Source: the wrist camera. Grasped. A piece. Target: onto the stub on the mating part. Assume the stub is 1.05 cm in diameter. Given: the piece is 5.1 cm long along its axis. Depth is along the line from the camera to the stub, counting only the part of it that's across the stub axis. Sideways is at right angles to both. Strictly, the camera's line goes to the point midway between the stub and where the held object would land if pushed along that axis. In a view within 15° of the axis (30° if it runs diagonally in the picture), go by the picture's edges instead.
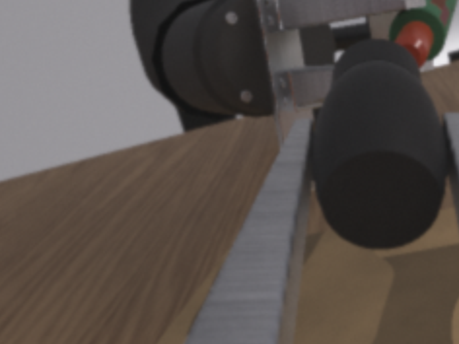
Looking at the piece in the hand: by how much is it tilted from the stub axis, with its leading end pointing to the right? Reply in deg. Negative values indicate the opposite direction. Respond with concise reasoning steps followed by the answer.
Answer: Leading end at [376, 80]
50 mm back along its center line: [380, 198]
If it were straight, that would be at [327, 165]
The difference has a component of 62.8 px to the right
At about 5.83 px/mm, that's 62.8 / 5.83 = 10.8 mm
Its rear end leans asin(10.8 / 50) = 12° that way, so its leading end points to the left
Answer: -12
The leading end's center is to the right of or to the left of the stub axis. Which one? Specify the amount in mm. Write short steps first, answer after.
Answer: Leading end at [376, 80], stub at [407, 56]
Gap along the axis ≈ 31.2 mm
Pushed straight on, it lands at [394, 47]
Its miss has a component of 15.6 px to the left
Scale that way ≈ 3.55 px/mm
Offset = 15.6 / 3.55 = 4.4 mm
Answer: left, 4.4 mm
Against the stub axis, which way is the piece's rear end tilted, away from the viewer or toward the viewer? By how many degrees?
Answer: away, 2°
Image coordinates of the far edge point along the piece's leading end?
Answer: [357, 115]
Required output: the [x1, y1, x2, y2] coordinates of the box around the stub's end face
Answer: [395, 43, 420, 68]
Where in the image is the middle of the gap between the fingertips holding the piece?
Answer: [378, 131]
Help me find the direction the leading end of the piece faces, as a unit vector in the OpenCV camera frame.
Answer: [-0.01, -0.51, 0.86]
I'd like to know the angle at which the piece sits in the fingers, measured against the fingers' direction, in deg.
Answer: 0°
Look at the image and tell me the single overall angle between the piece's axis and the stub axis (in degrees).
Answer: 13°
